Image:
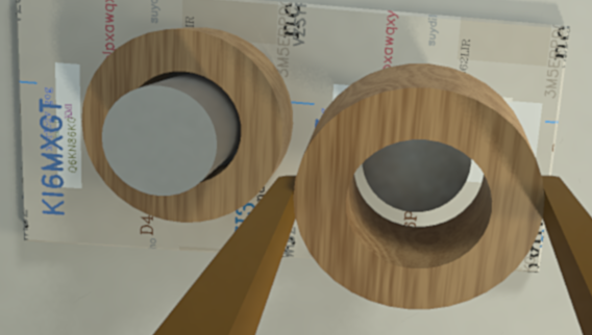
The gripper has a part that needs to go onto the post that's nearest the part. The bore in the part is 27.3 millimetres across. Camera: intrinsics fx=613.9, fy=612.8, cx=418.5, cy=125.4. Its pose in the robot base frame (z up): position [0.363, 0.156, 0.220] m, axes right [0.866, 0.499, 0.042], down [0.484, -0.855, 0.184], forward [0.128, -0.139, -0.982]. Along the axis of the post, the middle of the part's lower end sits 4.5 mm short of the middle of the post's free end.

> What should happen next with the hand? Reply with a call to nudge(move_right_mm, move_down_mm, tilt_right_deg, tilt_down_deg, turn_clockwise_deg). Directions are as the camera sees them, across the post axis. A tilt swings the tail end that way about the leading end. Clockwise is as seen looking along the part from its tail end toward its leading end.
nudge(-0.3, -1.1, 2, -11, 0)

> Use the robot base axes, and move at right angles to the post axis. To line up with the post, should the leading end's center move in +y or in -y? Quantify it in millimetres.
+y, 1 mm

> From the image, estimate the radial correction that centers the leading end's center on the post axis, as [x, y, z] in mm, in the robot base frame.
[-0.8, 0.8, 0.0]

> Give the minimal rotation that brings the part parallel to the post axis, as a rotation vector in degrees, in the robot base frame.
[-10, -3, 0]

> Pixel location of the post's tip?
[416, 159]

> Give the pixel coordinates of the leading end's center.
[418, 170]

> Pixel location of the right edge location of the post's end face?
[471, 159]

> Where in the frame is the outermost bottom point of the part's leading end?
[418, 263]

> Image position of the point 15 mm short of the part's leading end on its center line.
[418, 204]

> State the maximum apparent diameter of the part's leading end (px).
221 px

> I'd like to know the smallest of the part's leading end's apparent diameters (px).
199 px

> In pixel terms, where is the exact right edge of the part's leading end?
[529, 170]

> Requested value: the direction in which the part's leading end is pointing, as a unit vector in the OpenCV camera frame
[0.00, -0.36, 0.93]

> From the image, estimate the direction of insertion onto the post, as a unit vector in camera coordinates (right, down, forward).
[-0.04, -0.18, 0.98]

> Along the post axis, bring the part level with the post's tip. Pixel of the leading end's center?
[418, 164]
